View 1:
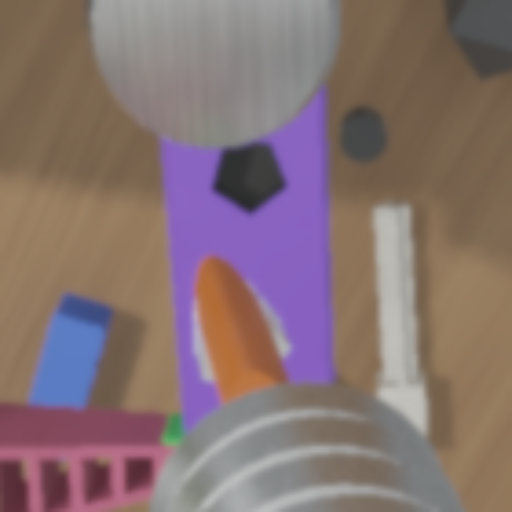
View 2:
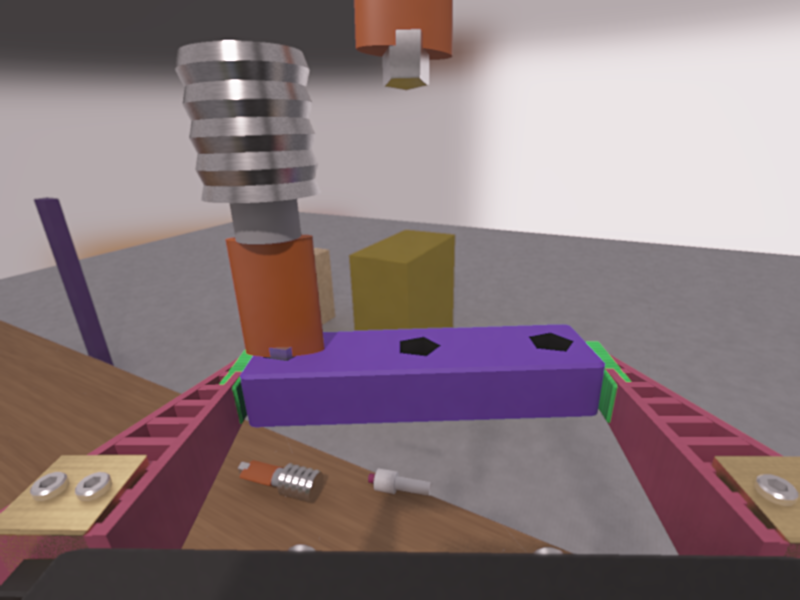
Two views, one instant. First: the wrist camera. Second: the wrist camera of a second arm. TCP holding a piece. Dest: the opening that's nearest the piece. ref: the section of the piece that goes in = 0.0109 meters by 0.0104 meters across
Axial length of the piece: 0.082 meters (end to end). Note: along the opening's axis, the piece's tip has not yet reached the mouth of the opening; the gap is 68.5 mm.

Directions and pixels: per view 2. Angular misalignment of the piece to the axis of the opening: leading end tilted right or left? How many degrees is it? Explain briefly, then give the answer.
Leading end at (405, 83)
10 mm back along its center line: (405, 36)
If it were straight, that would be at (404, 34)
The difference has a component of 0.6 px right
At about 4.41 px/mm, that's 0.6 / 4.41 = 0.1 mm
Its back end leans asin(0.1 / 10) = 1° that way, so its leading end points left
=> Left, 1°
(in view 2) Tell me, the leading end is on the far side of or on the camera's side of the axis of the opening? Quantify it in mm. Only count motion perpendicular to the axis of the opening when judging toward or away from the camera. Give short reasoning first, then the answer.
View 2: leading end at (405, 83), opening at (418, 346)
View 1: leading end at (232, 320), opening at (248, 176)
Let g be the gap along the axis, d the offset away from view 2's camera, and s the offset to the right in view 2
s ≈ -1.6 mm
In view 2 it looks 60.9 mm out along the axis: 0.89 g + 0.46 d = 60.9
In view 1 it looks -0.3 mm across the axis (right is positive): 0.99 d + 0.11 s = -0.3
Solving: g = 68.5 mm, d = -0.1 mm
=> Camera's side, 0.1 mm
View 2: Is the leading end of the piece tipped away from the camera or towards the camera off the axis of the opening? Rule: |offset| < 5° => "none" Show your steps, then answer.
If it were straight, the piece would be seen about 96° from end-on
It's seen about 105° from end-on
Its back end leans 105 - 96 = 9° away from the camera, so its leading end points towards the camera
=> Towards
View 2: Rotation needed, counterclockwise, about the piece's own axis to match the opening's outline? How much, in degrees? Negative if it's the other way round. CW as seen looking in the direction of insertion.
-15
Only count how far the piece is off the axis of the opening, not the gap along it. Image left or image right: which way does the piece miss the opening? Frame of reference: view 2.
Image left
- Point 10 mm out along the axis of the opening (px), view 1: (247, 194)
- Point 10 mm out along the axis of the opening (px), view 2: (417, 314)
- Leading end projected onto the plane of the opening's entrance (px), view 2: (412, 346)
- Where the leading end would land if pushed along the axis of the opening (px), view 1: (247, 166)
